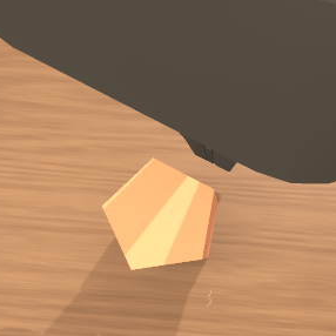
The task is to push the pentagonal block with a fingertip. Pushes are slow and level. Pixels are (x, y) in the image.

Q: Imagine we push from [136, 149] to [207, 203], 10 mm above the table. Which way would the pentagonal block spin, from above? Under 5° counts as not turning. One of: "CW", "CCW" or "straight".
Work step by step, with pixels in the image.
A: In the image, it goes mostly right.
The center of mass is at [169, 220].
The push's line passes above the center of mass.
Pushing right, above the center of mass, turns it clockwise.
Answer: CW
